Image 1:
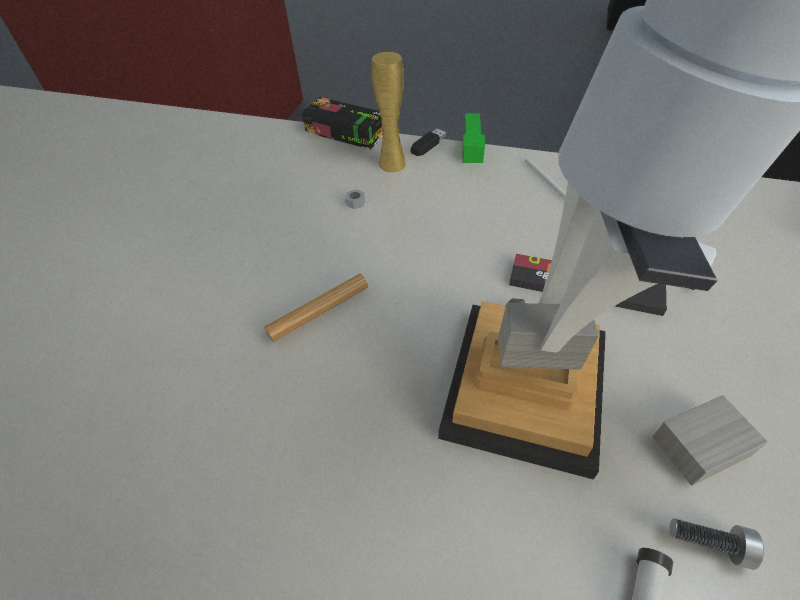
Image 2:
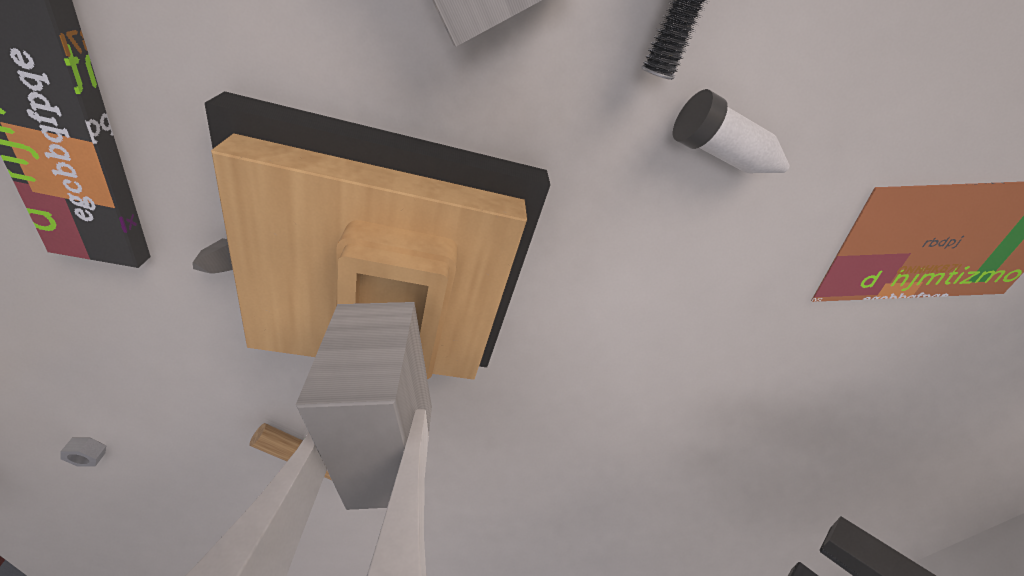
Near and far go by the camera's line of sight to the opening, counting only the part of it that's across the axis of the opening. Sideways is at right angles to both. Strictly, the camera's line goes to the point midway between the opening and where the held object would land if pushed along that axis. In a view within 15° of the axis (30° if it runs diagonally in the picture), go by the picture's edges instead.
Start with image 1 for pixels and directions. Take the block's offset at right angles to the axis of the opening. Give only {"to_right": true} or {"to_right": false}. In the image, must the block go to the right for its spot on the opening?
{"to_right": false}
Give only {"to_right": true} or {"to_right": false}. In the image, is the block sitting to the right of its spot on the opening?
{"to_right": true}
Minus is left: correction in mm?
-3 mm
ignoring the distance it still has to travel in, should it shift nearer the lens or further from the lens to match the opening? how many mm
further from the lens, 3 mm
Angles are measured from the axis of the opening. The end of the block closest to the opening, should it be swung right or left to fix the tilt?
It should be swung right.
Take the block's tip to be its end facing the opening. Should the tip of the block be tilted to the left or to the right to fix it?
The tip should be tilted to the right.
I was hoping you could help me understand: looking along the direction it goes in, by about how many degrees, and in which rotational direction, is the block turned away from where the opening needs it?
14° counterclockwise
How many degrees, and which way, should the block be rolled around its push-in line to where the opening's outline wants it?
14° clockwise.
